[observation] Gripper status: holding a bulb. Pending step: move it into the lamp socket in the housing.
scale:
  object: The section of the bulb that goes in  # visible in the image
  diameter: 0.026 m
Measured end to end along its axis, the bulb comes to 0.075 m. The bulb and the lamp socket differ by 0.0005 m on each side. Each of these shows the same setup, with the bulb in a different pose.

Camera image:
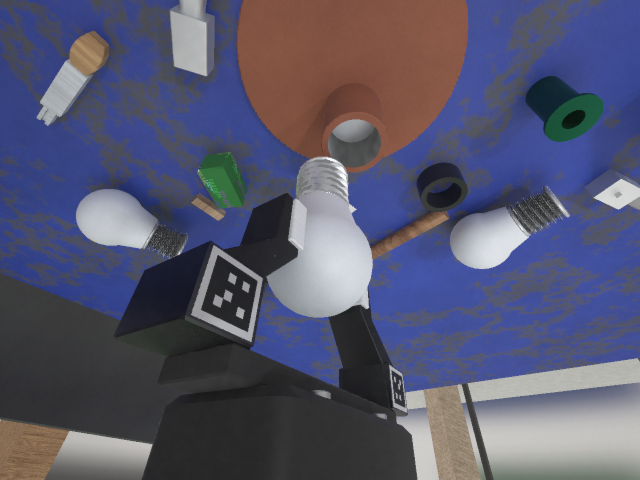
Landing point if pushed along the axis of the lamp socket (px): [323, 163]

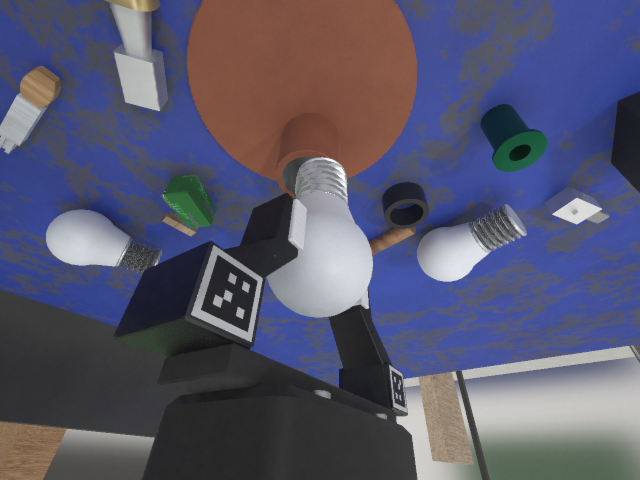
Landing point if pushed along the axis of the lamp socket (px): [321, 176]

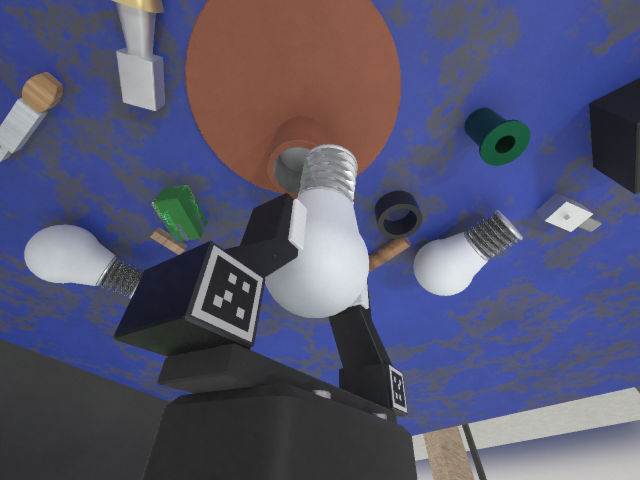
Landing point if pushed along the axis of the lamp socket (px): [331, 156]

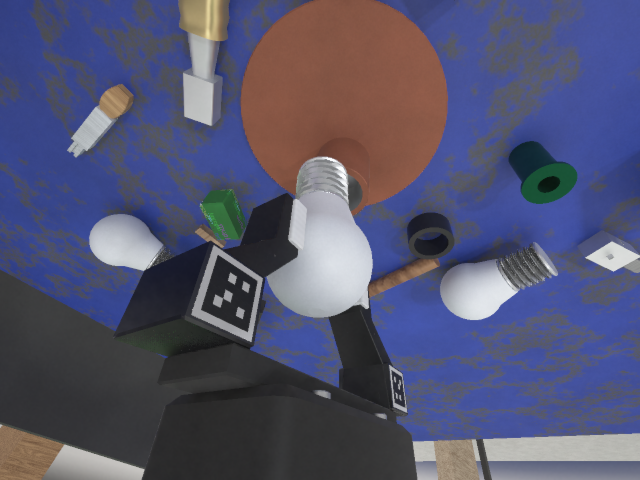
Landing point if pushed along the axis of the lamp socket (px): [323, 172]
